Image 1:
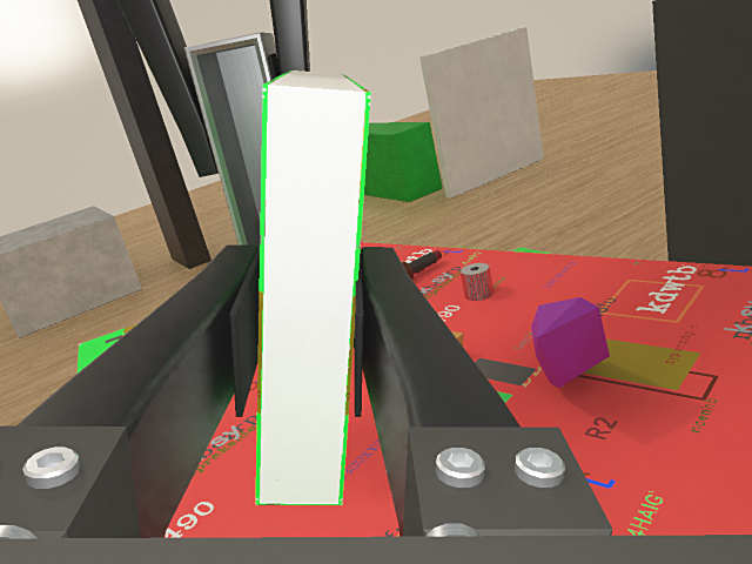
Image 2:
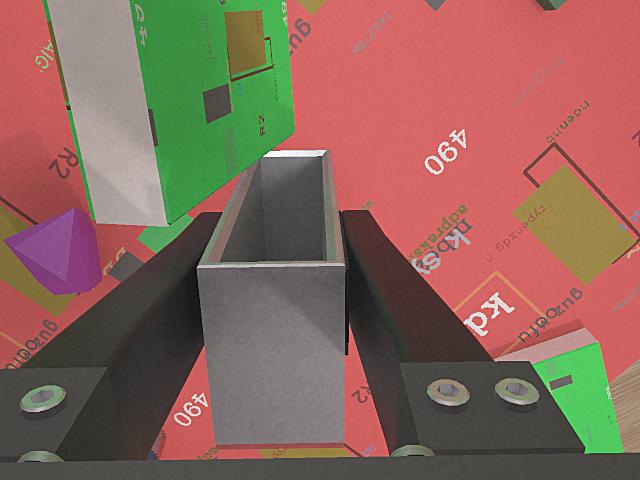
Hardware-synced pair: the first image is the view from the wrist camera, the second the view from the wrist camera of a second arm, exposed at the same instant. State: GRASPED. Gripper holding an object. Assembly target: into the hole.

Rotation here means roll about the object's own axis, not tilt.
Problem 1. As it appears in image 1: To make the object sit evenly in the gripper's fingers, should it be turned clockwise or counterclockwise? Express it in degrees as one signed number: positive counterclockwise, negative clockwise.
3

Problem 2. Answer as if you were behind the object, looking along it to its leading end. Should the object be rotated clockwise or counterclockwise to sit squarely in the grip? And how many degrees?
3° counterclockwise

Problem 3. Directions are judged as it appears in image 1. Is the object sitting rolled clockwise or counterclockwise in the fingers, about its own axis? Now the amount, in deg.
3° clockwise

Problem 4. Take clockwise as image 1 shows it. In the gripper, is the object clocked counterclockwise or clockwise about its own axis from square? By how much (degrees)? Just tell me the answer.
3° clockwise
